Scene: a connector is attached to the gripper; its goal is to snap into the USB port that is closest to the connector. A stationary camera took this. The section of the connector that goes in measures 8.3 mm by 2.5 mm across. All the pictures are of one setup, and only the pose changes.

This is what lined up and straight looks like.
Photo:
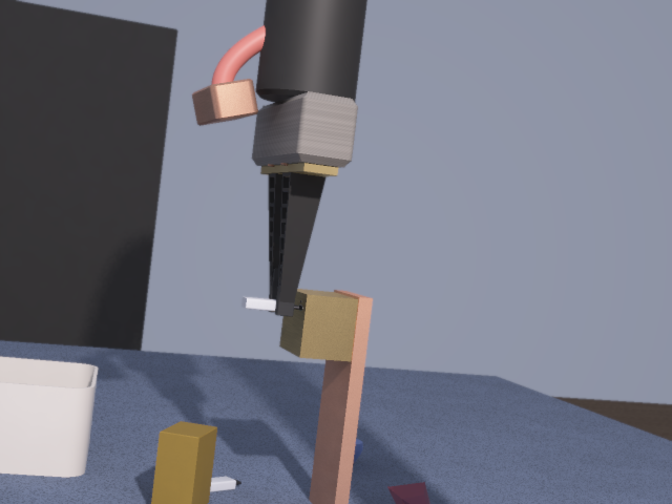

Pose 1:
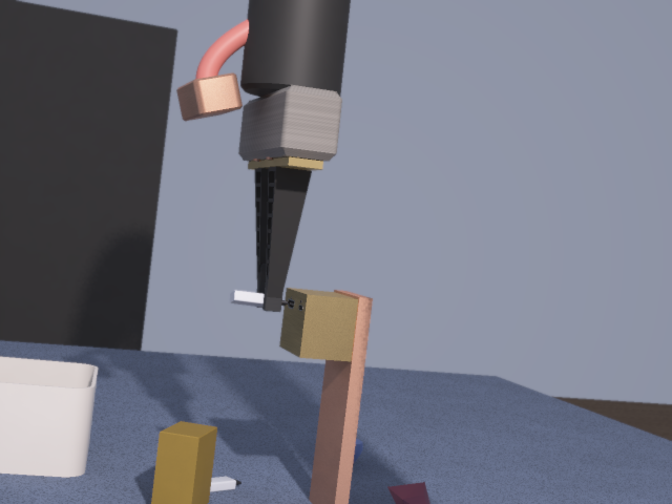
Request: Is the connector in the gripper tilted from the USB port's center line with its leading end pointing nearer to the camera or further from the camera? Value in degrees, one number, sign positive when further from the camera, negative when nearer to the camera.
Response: +1

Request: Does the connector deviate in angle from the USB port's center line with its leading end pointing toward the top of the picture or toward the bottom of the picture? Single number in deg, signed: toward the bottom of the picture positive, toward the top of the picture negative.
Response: +2

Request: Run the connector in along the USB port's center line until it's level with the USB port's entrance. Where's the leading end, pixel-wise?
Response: (301, 304)

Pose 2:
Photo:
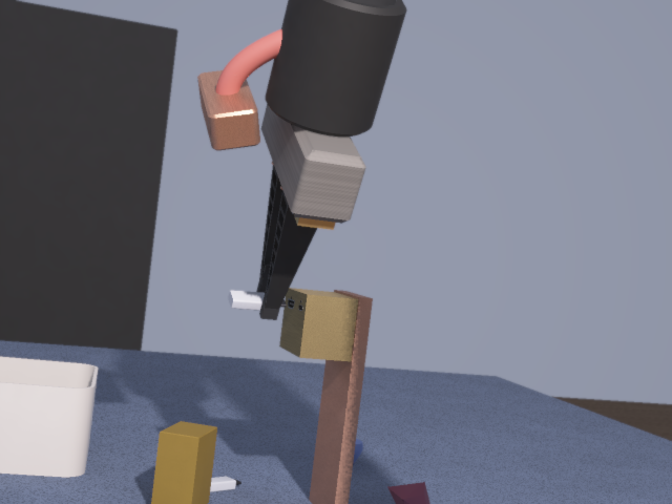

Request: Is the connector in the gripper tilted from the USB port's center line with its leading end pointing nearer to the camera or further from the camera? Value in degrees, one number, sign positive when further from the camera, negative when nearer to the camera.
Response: +2

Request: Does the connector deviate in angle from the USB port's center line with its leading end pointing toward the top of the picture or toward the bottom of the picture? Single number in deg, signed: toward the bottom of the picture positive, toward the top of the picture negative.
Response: -1

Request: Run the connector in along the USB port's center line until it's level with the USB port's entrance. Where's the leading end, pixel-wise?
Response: (301, 304)

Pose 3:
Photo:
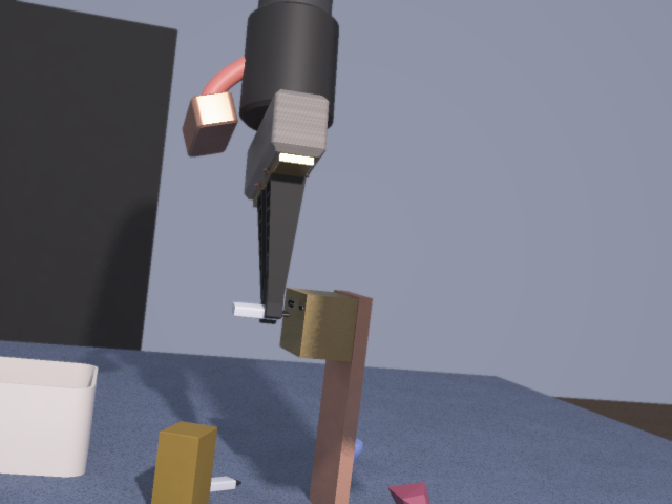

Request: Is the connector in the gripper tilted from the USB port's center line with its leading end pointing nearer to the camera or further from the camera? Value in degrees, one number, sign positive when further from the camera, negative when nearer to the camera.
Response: -5

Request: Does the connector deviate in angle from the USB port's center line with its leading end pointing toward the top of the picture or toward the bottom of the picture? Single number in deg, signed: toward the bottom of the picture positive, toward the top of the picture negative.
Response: 0

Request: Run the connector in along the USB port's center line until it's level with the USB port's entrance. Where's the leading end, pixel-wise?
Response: (299, 315)
